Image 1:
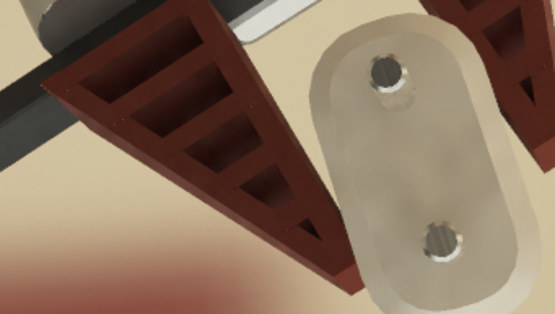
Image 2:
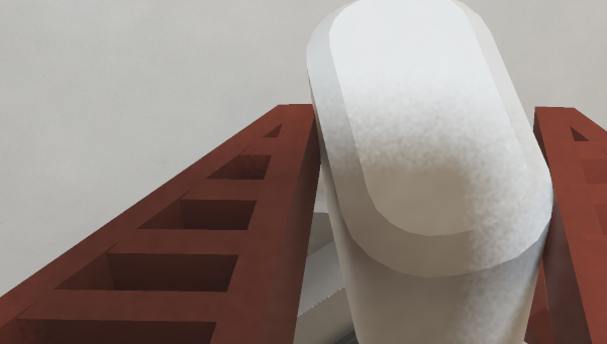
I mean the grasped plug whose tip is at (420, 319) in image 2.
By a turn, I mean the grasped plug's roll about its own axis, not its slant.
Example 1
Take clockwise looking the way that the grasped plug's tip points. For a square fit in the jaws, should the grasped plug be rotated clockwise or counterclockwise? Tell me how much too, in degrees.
15° clockwise
